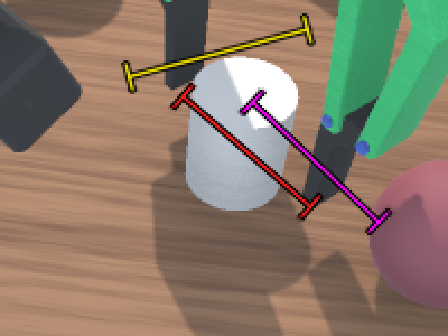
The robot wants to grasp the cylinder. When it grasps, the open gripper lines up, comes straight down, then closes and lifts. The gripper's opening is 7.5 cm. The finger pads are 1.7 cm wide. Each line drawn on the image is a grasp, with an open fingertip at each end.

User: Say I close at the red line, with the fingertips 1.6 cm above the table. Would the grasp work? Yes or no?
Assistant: Yes
